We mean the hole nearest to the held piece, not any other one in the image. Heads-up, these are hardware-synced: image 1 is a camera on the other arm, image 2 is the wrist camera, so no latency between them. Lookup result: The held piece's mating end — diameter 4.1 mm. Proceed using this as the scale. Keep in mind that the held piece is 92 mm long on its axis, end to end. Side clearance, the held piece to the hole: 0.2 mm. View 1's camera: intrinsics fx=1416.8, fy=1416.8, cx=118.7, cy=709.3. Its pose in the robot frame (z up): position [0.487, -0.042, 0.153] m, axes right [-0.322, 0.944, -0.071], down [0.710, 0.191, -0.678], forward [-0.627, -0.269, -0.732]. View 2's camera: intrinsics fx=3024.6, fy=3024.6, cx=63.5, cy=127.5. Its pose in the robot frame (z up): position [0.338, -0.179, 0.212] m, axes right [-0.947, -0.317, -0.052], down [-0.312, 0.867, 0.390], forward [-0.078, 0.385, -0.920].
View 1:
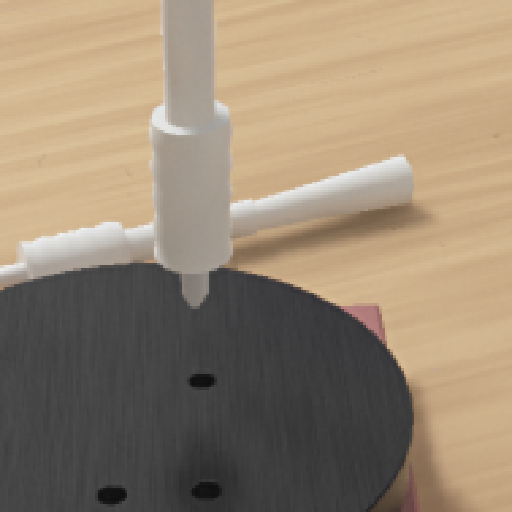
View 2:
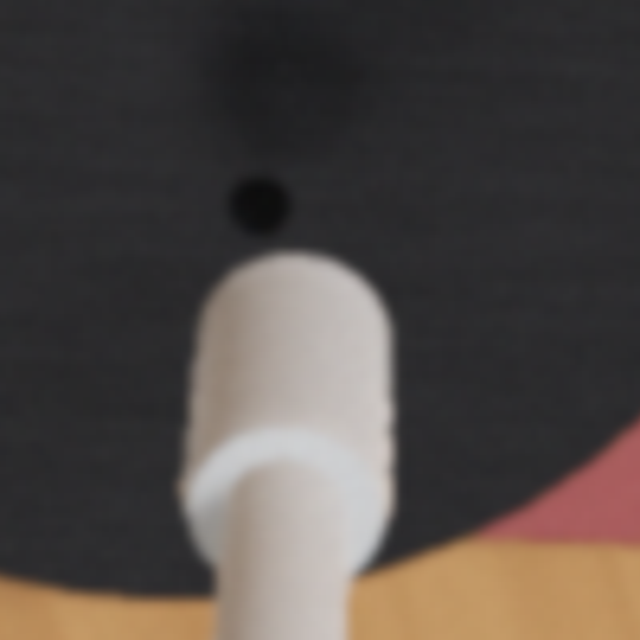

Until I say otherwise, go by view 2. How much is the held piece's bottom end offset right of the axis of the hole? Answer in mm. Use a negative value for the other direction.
+2.3
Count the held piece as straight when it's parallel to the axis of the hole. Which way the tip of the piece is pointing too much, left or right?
It points too much to the right.
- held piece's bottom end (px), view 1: (195, 304)
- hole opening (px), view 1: (202, 380)
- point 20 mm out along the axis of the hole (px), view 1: (198, 264)
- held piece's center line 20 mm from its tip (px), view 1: (192, 181)
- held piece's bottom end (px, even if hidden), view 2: (296, 276)
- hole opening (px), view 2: (259, 207)
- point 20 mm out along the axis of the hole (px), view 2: (261, 340)
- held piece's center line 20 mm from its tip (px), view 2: (289, 427)
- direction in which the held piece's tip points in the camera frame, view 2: [0.09, -0.40, 0.91]
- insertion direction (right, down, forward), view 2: [0.05, -0.39, 0.92]
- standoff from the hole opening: 12.1 mm
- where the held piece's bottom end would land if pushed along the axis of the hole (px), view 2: (293, 199)
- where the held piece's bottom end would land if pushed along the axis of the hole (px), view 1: (197, 372)
